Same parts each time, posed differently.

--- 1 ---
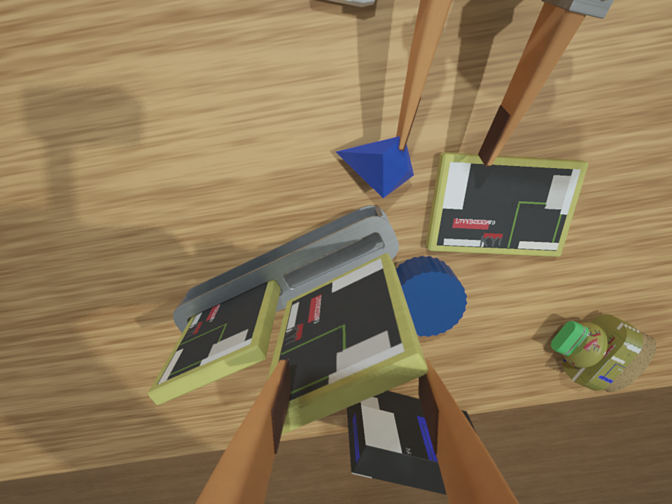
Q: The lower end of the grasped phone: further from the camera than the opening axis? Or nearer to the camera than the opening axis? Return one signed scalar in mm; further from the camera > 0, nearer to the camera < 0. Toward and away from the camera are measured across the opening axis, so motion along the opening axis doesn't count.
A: 0.9

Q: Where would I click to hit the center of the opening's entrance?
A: [332, 261]

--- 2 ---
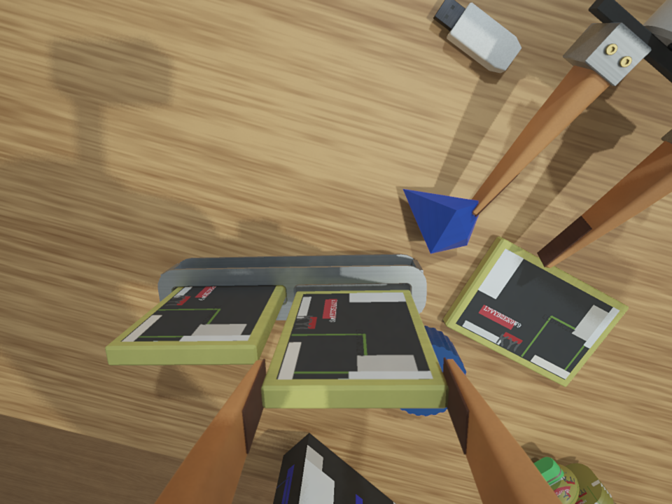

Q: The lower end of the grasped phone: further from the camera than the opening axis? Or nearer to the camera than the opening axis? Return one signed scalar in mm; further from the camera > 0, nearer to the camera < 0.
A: 0.8

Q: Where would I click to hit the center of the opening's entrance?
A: [352, 294]

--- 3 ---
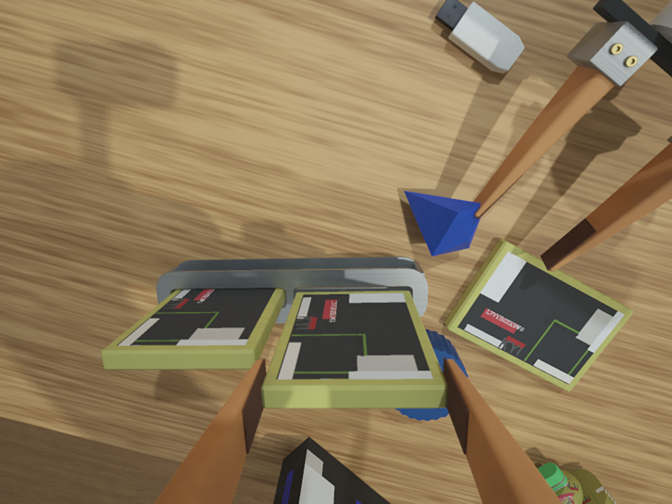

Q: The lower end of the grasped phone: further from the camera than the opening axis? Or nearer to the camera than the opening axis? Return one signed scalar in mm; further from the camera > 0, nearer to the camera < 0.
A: 0.6

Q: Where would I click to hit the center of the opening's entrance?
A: [352, 297]
